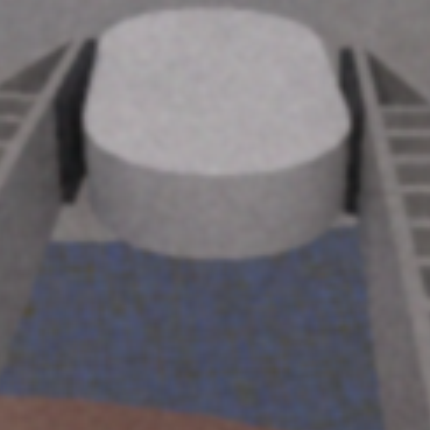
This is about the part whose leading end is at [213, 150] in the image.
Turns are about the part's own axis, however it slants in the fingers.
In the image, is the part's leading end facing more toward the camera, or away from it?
away

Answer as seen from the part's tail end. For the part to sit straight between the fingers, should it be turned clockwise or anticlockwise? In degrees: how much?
clockwise, 6°
